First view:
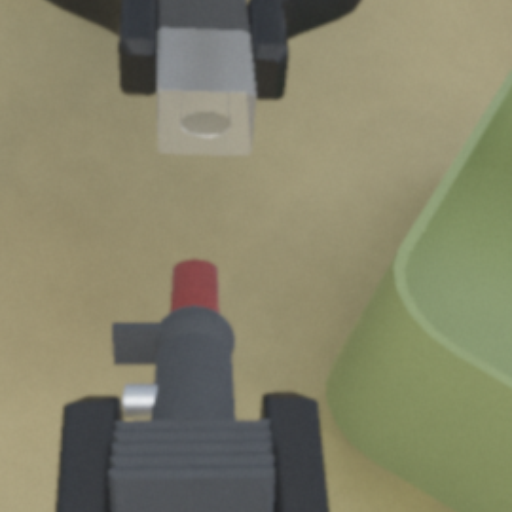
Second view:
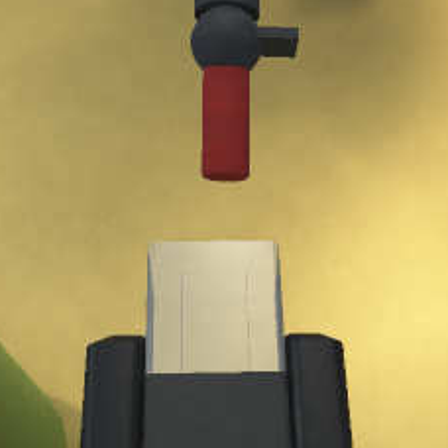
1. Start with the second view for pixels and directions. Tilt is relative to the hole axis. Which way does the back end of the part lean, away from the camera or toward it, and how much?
Toward the camera, 19 degrees.
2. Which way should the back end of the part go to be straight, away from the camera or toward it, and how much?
Away from the camera, 19 degrees.
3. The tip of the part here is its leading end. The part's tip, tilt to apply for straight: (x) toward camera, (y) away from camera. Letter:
x
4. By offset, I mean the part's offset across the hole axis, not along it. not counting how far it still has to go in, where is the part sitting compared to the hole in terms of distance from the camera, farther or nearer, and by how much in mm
farther, 10.0 mm
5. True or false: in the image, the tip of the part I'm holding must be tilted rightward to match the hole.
True
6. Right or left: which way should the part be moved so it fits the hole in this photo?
left
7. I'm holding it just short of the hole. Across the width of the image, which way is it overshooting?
To the right.
